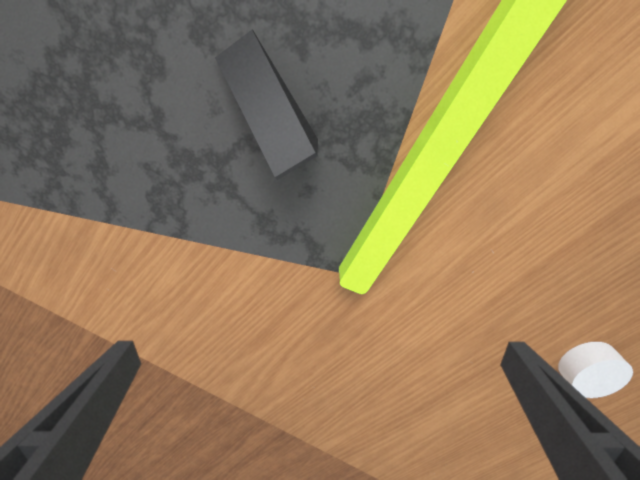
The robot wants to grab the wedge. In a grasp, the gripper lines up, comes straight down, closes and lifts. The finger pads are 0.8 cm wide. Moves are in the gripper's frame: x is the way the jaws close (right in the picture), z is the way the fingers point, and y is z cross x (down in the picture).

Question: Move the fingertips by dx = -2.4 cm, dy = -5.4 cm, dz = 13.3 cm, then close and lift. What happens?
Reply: It slips out of the fingers as they lift.

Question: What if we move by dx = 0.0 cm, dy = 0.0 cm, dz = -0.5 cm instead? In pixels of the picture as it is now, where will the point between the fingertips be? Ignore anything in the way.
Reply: (320, 371)

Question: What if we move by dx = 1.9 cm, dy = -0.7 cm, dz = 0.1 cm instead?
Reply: (400, 329)

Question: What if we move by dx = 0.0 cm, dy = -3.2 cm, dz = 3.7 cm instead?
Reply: (320, 179)
